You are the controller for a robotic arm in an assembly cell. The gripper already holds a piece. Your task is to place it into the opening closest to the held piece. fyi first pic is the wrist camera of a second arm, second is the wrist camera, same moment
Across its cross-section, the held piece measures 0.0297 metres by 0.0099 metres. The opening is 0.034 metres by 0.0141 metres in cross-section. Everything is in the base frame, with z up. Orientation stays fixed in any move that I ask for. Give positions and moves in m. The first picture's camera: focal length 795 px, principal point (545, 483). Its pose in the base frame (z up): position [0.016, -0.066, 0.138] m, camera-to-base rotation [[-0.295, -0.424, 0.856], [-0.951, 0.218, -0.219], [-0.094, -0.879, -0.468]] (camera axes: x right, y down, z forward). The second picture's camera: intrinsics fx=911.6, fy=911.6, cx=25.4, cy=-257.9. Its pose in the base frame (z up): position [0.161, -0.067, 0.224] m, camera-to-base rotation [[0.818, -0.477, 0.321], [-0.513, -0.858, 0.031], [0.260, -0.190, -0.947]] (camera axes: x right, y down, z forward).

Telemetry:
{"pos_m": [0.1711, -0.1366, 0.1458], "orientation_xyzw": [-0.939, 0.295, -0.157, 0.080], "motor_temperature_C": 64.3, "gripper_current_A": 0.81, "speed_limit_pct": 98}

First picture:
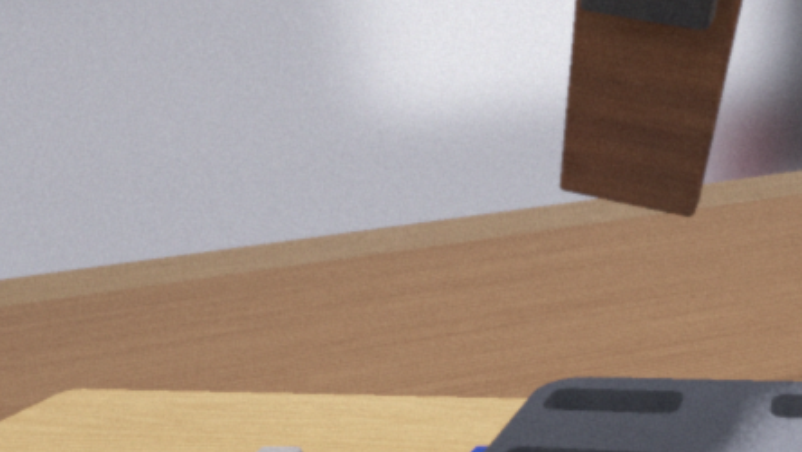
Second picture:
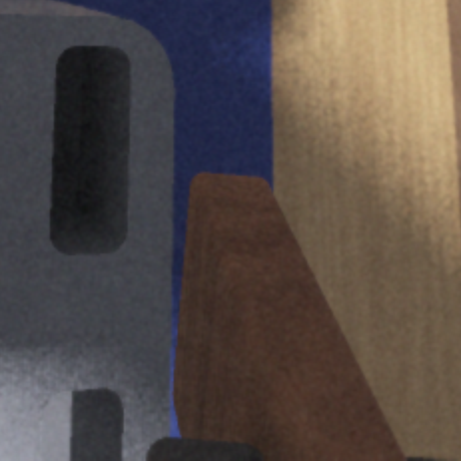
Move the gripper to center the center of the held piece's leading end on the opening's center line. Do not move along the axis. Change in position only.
[0.0032, 0.0053, 0.0000]
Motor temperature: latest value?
64.3 C
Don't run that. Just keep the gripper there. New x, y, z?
[0.1711, -0.1366, 0.1458]
